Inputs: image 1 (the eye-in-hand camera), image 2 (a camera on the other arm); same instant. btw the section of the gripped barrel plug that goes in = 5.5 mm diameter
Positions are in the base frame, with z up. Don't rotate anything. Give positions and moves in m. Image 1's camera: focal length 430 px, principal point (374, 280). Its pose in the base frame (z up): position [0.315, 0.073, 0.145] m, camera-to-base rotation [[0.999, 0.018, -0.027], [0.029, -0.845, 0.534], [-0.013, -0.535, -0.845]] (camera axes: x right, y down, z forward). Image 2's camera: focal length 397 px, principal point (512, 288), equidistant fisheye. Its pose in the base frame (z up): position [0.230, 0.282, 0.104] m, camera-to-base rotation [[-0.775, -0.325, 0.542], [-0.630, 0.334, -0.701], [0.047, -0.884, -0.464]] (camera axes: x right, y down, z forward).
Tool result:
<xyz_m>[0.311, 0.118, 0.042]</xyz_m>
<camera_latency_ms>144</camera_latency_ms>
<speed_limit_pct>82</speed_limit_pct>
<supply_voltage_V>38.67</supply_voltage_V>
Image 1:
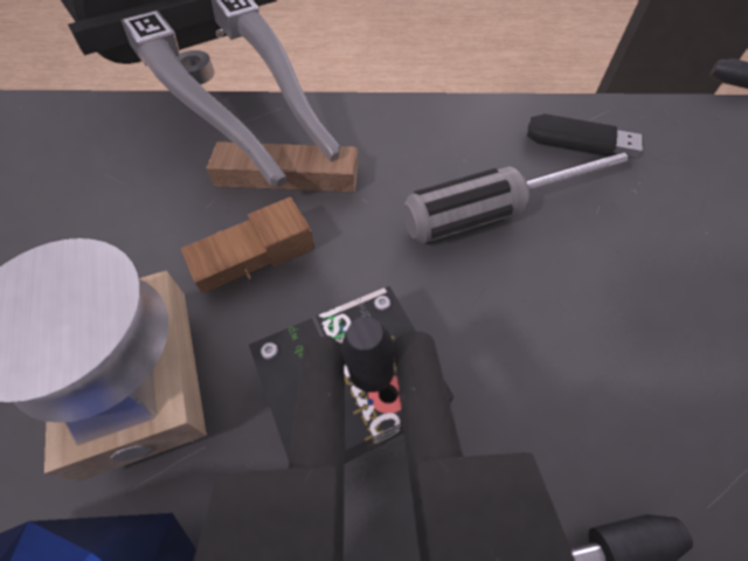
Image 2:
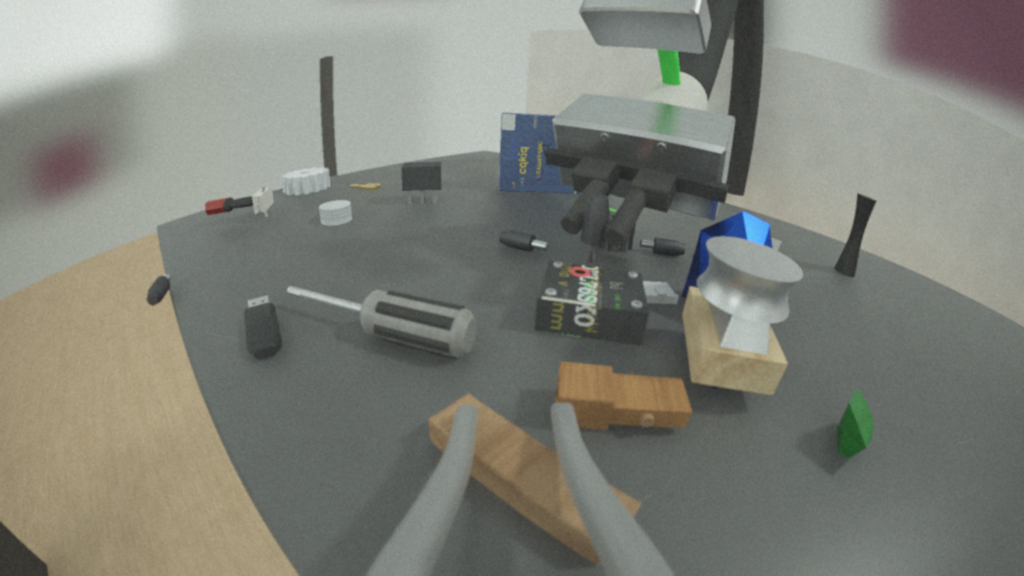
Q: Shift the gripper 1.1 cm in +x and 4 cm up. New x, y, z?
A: [0.322, 0.118, 0.082]
